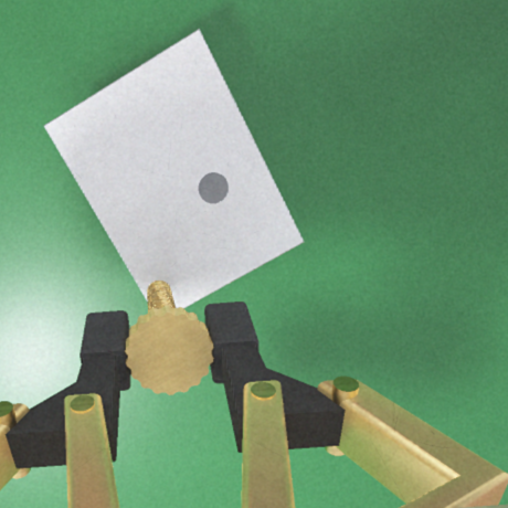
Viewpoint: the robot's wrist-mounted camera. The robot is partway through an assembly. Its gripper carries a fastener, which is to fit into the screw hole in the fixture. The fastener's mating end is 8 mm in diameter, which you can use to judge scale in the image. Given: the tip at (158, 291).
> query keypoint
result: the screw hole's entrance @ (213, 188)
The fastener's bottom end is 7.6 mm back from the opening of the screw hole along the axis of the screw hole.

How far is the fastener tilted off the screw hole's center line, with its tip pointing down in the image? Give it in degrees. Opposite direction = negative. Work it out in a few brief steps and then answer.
Tip at (158, 291)
50 mm back along its center line: (169, 350)
If it were straight, that would be at (159, 337)
The difference has a component of 13.8 px down in the image
At about 4.35 px/mm, that's 13.8 / 4.35 = 3.2 mm
Its rear end leans asin(3.2 / 50) = 4° that way, so its tip points up in the image
So: -4

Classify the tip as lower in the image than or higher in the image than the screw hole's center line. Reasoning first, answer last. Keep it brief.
Tip at (158, 291), screw hole at (213, 188)
Gap along the axis ≈ 7.6 mm
Pushed straight in, it lands at (158, 287)
Its miss has a component of 99.1 px down in the image
Scale that way ≈ 3.15 px/mm
Offset = 99.1 / 3.15 = 31.5 mm
So: lower

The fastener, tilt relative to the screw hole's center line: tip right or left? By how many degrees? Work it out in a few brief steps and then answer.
Tip at (158, 291)
50 mm back along its center line: (169, 350)
If it were straight, that would be at (159, 337)
The difference has a component of 9.2 px right
At about 4.55 px/mm, that's 9.2 / 4.55 = 2.0 mm
Its rear end leans asin(2.0 / 50) = 2° that way, so its tip points left
So: 2° left

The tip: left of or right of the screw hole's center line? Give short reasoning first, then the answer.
Tip at (158, 291), screw hole at (213, 188)
Gap along the axis ≈ 7.6 mm
Pushed straight in, it lands at (158, 287)
Its miss has a component of 53.4 px left
Scale that way ≈ 3.13 px/mm
Offset = 53.4 / 3.13 = 17.1 mm
So: left
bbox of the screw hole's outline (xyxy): [198, 172, 228, 203]
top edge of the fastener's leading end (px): (158, 280)
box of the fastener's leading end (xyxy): [146, 280, 171, 303]
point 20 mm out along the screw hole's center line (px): (221, 188)
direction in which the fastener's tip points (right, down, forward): [-0.05, -0.32, 0.95]
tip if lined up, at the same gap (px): (216, 188)
